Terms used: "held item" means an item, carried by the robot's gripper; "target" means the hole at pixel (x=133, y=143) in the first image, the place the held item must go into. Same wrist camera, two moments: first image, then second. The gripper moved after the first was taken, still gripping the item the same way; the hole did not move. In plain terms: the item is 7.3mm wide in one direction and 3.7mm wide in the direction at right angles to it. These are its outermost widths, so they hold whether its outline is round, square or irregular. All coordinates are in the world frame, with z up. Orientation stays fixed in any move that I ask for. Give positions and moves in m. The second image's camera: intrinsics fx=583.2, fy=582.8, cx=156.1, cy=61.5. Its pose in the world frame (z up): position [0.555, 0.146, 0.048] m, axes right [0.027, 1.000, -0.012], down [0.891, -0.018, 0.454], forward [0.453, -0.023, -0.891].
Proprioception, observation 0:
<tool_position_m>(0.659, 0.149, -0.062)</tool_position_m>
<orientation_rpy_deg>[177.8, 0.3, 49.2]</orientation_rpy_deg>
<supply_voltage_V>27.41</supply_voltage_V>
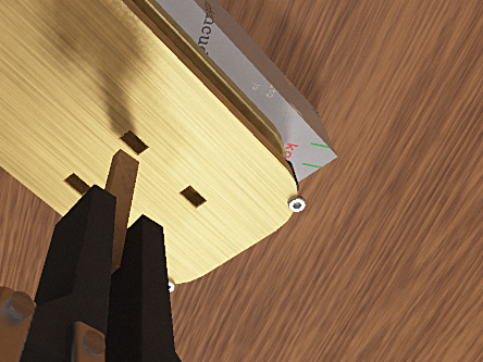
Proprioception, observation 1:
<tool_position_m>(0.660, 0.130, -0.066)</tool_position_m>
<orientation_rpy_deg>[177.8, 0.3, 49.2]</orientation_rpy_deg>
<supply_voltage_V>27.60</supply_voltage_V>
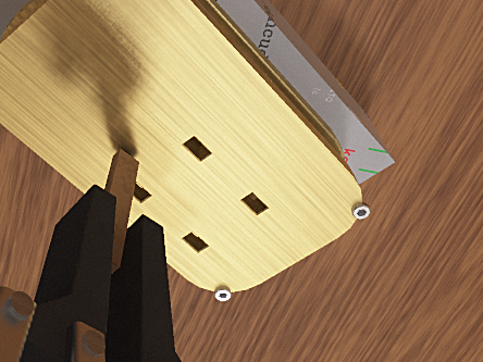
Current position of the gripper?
(0.660, 0.130, -0.066)
